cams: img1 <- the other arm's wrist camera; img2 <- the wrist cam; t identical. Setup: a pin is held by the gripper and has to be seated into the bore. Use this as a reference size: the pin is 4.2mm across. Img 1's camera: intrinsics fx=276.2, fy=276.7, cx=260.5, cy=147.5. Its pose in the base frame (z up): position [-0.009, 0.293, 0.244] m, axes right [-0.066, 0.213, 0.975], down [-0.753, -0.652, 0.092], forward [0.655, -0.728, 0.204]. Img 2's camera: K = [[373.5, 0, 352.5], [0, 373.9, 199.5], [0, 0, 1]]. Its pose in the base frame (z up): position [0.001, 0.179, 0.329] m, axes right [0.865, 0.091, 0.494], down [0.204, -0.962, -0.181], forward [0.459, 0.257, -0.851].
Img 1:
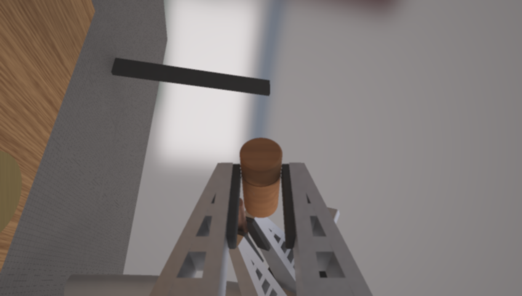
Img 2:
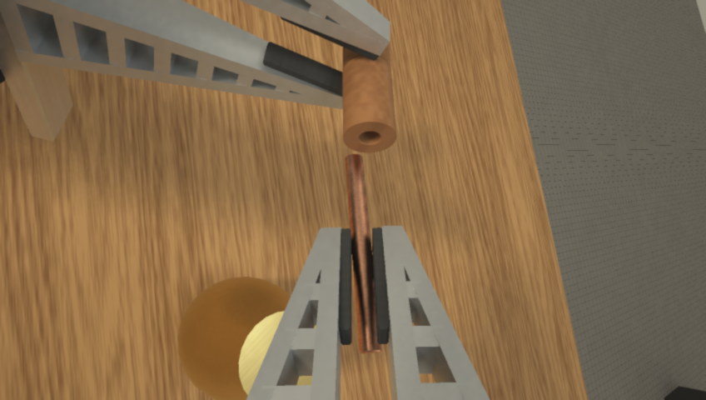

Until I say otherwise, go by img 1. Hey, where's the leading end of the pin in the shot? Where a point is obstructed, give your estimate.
[237, 202]
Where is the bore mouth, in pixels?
[261, 202]
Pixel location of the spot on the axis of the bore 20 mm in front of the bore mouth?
[261, 228]
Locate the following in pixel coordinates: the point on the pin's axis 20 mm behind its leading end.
[241, 225]
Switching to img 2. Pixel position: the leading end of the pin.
[353, 157]
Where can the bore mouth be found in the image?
[369, 138]
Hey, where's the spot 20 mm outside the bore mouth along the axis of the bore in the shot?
[373, 224]
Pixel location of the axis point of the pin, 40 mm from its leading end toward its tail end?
[369, 339]
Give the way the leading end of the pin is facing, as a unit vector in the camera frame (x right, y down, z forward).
[-0.07, -0.90, 0.43]
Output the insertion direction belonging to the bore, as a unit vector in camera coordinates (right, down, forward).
[-0.02, -0.90, 0.43]
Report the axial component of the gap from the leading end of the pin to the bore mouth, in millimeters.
0.3 mm
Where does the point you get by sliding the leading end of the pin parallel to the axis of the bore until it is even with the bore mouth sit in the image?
[353, 156]
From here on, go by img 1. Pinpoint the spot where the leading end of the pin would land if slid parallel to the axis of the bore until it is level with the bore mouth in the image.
[236, 201]
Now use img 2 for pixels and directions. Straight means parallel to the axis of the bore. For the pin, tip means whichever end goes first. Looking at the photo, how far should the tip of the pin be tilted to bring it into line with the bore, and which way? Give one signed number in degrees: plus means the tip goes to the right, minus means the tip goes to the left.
3.2°
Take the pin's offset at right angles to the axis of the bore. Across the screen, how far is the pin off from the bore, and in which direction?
3.7 mm to the left
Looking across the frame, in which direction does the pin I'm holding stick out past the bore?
To the left.
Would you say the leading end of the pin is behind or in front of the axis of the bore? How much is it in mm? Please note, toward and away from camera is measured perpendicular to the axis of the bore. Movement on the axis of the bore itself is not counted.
Behind, 7.3 mm
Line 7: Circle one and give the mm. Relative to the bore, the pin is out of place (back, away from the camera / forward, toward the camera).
Back, away from the camera, 7.3 mm
